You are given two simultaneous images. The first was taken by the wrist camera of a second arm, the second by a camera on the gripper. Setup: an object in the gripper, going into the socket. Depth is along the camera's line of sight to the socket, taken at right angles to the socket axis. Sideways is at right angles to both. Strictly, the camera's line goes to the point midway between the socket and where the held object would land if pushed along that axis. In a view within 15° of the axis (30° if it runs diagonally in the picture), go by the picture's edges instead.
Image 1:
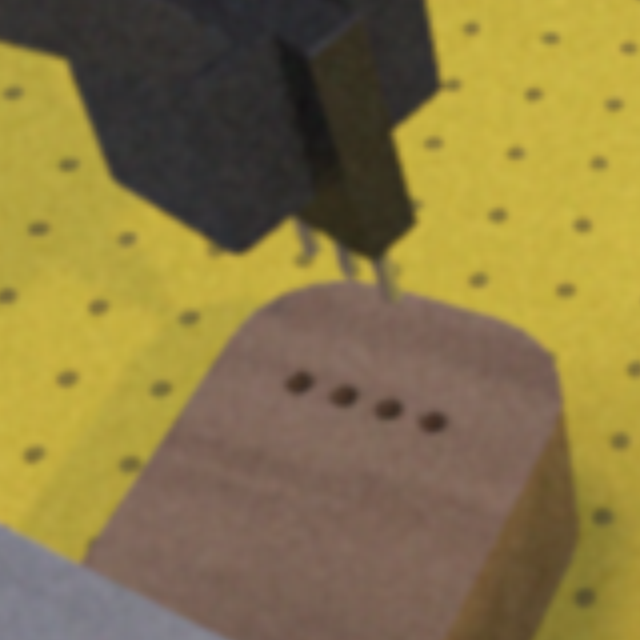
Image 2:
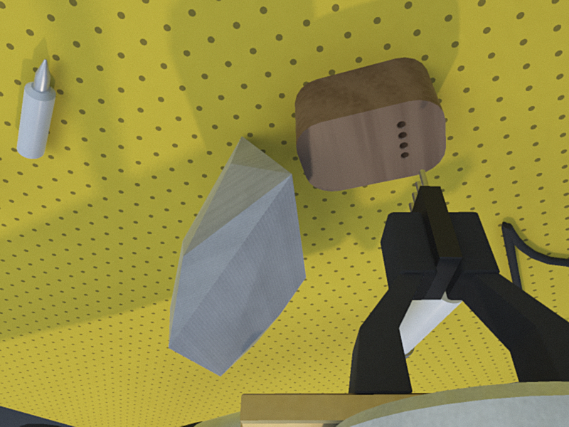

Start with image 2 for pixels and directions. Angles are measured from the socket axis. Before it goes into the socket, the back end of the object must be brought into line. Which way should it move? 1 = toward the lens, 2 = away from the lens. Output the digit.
2
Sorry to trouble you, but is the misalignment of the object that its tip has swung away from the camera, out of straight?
Yes
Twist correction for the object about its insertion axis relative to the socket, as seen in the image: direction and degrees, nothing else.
counterclockwise 17°
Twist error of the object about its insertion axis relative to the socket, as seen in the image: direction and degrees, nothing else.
clockwise 17°
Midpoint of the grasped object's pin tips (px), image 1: (331, 259)
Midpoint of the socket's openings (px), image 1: (366, 400)
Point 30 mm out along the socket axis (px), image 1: (316, 217)
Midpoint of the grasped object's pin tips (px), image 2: (416, 188)
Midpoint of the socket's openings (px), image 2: (403, 140)
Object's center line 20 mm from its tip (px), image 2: (428, 235)
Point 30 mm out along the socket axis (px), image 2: (419, 201)
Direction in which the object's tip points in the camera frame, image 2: [0.02, -0.74, 0.67]
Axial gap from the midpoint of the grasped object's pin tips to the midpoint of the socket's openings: 24 mm
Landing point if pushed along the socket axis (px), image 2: (403, 141)
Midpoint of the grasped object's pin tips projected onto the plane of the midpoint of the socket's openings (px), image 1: (370, 401)
